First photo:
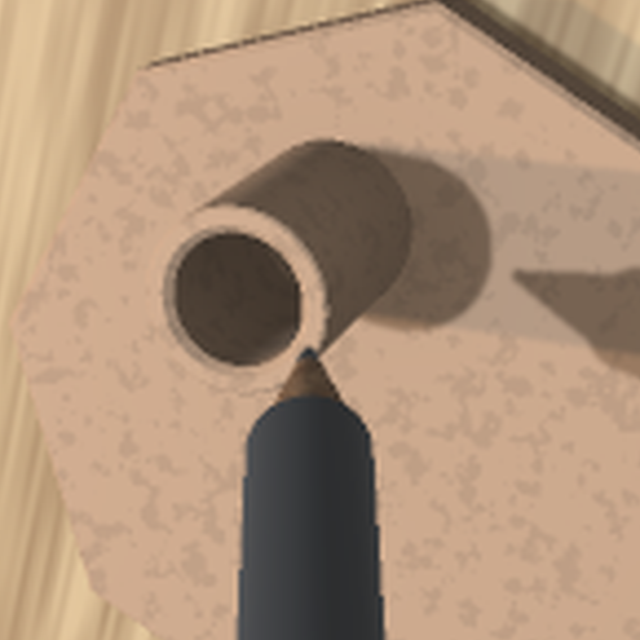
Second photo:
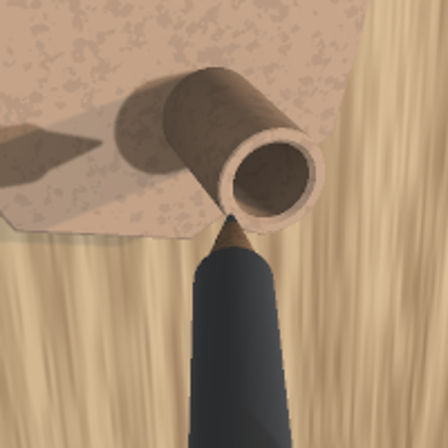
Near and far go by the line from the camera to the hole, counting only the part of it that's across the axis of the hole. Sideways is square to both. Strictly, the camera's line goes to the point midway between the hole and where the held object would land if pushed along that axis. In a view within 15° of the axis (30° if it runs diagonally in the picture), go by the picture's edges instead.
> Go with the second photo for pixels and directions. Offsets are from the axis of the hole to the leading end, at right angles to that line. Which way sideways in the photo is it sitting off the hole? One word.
left
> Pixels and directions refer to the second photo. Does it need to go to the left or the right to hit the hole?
right
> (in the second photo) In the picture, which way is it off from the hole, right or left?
left
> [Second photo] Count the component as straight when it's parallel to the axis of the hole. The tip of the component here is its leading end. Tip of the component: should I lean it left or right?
Left.
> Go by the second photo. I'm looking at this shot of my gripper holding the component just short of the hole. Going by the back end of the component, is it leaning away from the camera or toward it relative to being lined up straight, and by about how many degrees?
Toward the camera, 13°
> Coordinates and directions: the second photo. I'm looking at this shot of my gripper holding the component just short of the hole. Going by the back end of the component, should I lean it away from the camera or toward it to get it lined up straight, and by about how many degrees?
Away from the camera, 13°
